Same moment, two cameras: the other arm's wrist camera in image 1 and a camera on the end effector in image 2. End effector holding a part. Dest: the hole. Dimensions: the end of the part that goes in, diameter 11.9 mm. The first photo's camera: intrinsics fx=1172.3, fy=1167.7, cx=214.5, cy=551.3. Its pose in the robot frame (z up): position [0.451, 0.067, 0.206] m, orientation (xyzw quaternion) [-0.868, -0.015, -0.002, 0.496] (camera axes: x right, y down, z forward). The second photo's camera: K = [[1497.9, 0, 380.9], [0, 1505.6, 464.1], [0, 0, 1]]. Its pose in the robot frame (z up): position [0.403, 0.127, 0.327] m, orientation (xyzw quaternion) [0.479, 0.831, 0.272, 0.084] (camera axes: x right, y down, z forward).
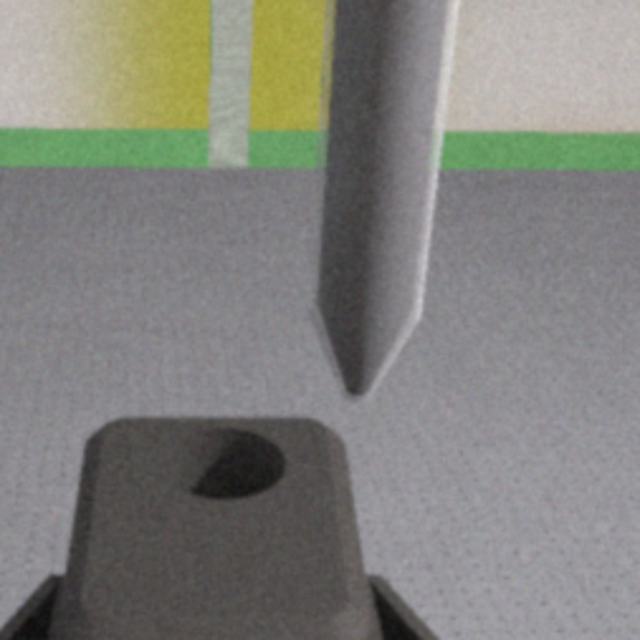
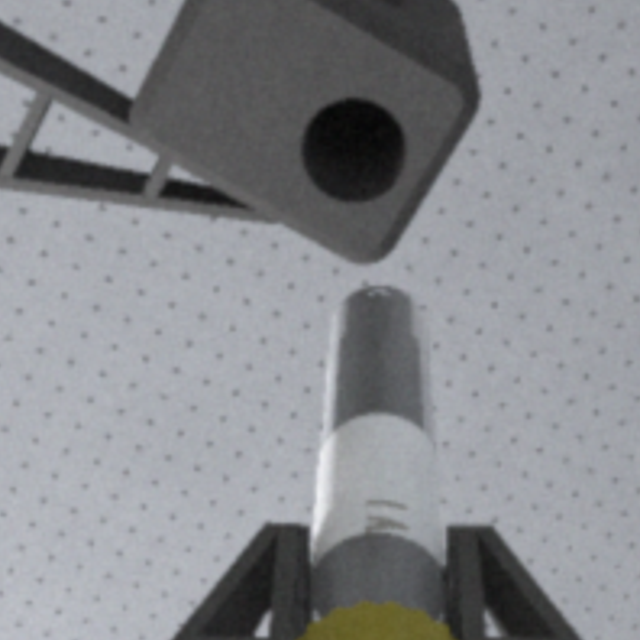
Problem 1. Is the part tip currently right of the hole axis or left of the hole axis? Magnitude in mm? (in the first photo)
right, 14.0 mm

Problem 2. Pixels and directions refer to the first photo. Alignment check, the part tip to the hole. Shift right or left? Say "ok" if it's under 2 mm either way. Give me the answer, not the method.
left

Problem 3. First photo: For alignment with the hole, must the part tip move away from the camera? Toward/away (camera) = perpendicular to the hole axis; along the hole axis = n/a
no

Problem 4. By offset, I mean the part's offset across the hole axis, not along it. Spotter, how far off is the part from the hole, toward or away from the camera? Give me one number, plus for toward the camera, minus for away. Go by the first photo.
-13.5 mm
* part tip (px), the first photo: (356, 396)
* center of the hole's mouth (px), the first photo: (224, 462)
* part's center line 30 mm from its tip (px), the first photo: (380, 130)
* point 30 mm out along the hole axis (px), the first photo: (225, 185)
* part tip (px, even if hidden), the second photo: (379, 299)
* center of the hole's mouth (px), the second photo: (354, 151)
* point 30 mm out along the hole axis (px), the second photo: (349, 228)
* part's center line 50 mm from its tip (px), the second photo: (378, 481)
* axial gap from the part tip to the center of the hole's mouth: 0.5 mm
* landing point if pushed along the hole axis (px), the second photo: (379, 298)
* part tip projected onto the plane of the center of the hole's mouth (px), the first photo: (356, 400)
